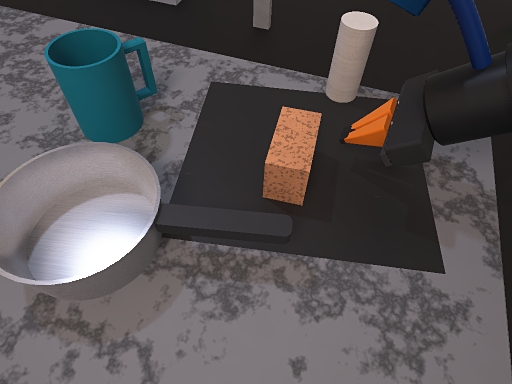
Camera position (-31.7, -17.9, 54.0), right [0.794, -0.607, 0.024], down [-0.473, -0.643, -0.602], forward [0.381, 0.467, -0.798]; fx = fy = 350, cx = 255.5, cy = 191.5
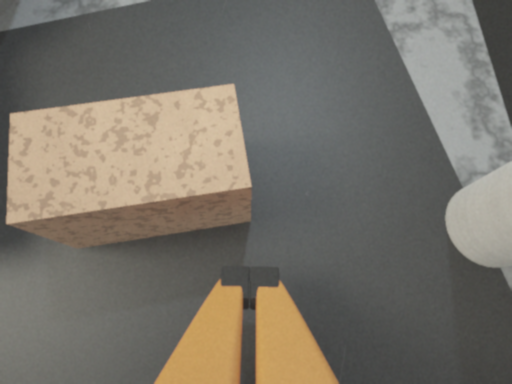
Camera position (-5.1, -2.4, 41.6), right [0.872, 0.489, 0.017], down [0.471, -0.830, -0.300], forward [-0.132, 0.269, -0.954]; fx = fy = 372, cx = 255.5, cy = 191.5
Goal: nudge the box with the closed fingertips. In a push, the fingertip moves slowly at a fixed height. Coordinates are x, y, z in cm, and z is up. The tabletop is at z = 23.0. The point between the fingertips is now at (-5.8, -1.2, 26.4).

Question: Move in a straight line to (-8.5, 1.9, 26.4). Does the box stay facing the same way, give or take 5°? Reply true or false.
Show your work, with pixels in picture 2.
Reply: The push goes from (250, 272) to (230, 176).
In picture 2, it goes mostly up.
The center of mass is at (147, 174). Projected to the push's height, it's at (143, 170).
The push's line passes right of the center of mass.
Pushing up, right of the center of mass, turns it counterclockwise.
Answer: false
